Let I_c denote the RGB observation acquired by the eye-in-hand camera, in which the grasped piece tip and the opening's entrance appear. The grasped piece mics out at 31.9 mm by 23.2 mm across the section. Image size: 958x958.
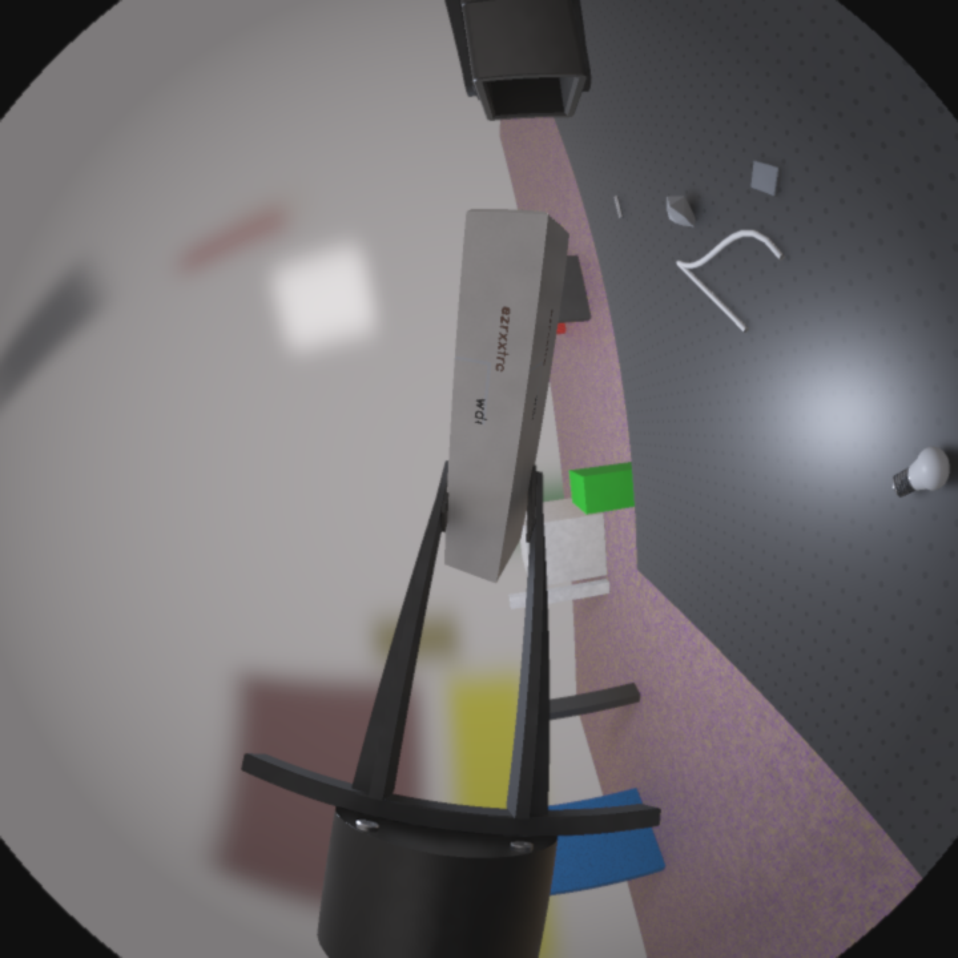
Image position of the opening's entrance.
(530,99)
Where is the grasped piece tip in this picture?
(523,218)
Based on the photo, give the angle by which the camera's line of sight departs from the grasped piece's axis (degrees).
80.4°
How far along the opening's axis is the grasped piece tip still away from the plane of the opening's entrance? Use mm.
42.4 mm
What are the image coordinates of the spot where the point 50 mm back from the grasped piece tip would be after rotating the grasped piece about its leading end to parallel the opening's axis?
(533,367)
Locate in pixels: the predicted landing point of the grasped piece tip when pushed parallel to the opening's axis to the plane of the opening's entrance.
(509,99)
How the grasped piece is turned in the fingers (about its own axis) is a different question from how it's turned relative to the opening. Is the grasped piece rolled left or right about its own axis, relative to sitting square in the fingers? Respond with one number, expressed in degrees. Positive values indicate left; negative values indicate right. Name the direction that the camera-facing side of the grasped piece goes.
+18.0
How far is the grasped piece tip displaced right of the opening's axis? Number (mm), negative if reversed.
-6.3
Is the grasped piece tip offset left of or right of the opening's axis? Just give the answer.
left
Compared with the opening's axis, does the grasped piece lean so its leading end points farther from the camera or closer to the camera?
farther
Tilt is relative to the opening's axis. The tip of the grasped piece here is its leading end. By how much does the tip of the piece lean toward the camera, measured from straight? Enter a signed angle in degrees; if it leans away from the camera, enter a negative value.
-4.8°
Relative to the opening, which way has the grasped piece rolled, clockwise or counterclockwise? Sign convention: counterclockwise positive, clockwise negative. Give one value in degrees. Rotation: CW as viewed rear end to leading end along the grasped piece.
+16.4
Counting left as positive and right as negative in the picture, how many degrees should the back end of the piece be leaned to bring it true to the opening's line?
-10.1°
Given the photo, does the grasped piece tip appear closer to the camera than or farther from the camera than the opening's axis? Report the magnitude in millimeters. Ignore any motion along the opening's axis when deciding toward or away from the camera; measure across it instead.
closer, 1.3 mm
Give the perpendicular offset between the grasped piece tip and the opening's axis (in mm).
6.5 mm
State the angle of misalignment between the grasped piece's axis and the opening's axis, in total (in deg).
11.2°
